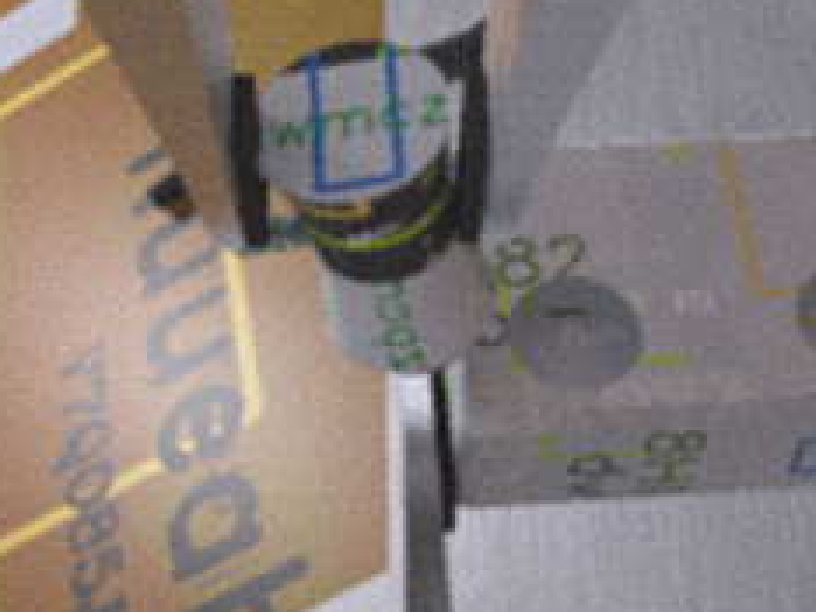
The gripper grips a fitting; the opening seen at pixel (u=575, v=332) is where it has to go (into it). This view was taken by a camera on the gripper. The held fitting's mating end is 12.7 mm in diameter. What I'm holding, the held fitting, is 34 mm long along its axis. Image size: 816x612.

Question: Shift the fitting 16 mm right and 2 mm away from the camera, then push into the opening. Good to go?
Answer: Not yet. Swing the fitting's back end 11° right and 4° away from the camera, pivoting on its leading end. Then make that move, and slide it straight in.

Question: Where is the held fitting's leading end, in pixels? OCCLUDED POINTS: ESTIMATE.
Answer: (419, 325)

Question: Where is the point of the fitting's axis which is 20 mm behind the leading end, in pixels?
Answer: (381, 214)

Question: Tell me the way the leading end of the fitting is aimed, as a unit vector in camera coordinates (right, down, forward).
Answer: [0.14, 0.55, 0.82]

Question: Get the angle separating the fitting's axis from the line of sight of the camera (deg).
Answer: 33

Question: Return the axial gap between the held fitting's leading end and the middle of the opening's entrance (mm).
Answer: 1

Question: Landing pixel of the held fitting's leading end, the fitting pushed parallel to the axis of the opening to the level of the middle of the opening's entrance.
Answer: (419, 332)
